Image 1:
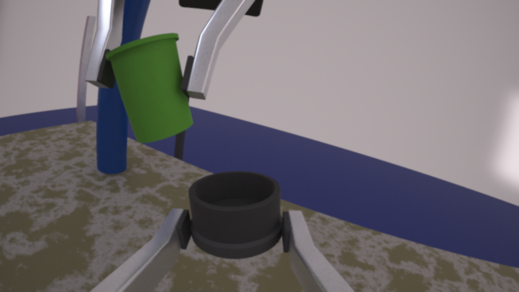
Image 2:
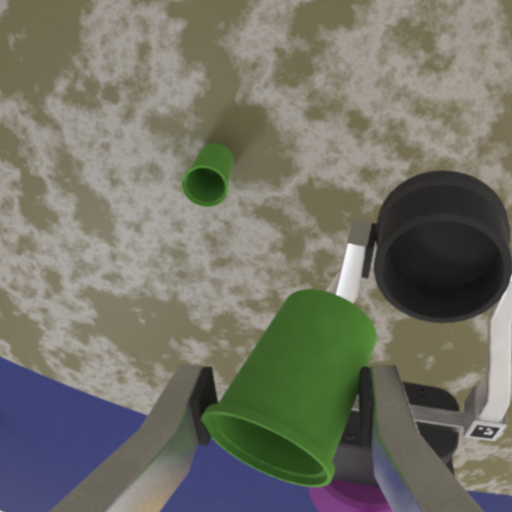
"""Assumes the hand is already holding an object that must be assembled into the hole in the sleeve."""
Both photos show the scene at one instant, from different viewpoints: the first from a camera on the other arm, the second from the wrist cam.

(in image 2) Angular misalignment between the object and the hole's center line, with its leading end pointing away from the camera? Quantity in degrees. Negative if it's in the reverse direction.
-7
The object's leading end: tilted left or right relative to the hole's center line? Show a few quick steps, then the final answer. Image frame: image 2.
Leading end at (329, 325)
30 mm back along its center line: (280, 420)
If it were straight, that would be at (303, 419)
The difference has a component of 24.6 px left
At about 4.39 px/mm, that's 24.6 / 4.39 = 5.6 mm
Its back end leans asin(5.6 / 30) = 11° that way, so its leading end points right
Answer: right
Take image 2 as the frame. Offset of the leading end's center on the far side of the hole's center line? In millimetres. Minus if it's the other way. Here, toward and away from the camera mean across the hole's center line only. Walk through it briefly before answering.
Image 2: leading end at (329, 325), hole at (443, 273)
Image 1: leading end at (164, 130), hole at (234, 187)
Let g be the gap along the axis, d the offset away from image 2's camera, and s the offset to the right in image 2
s ≈ -30.0 mm
In image 2 it looks 13.6 mm out along the axis: 0.62 g + 0.77 d + 0.13 s = 13.6
In image 1 it looks 25.4 mm out along the axis: 0.91 g - 0.41 d - 0.02 s = 25.4
Solving: g = 27.5 mm, d = 0.6 mm
Answer: 0.6
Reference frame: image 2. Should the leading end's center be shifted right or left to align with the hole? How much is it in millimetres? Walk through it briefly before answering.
Leading end at (329, 325), hole at (443, 273)
Gap along the axis ≈ 27.3 mm
Pushed straight in, it lands at (345, 262)
Its miss has a component of 98.6 px left
Scale that way ≈ 3.28 px/mm
Offset = 98.6 / 3.28 = 30.1 mm
Answer: right, 30.1 mm
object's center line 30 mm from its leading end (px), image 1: (146, 64)
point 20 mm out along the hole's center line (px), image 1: (232, 145)
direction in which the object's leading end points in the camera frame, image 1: [0.18, 0.91, 0.38]
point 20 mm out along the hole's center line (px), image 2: (443, 319)
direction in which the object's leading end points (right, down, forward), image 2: [0.37, -0.64, 0.68]
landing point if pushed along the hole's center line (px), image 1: (171, 187)
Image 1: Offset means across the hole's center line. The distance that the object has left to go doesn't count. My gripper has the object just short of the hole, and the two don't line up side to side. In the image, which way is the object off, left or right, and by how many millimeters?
Left, 29.5 mm
